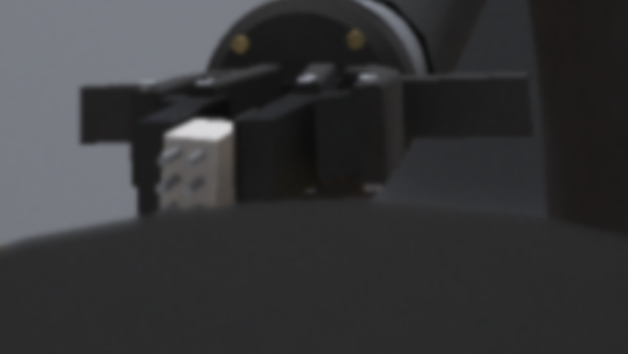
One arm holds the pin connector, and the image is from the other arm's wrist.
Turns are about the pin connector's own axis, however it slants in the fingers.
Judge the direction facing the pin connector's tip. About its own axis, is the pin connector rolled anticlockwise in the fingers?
No
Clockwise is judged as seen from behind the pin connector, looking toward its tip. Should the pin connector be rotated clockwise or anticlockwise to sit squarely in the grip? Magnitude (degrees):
Clockwise, 5.1°
